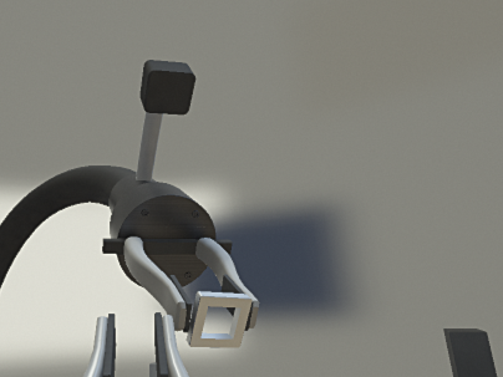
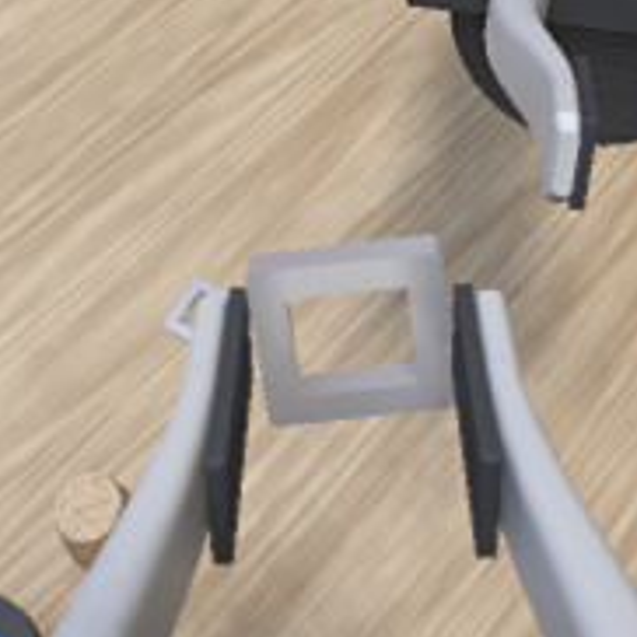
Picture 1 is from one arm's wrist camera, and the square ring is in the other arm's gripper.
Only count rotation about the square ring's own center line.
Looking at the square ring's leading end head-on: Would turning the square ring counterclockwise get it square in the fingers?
Yes
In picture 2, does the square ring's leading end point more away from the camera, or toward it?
Away
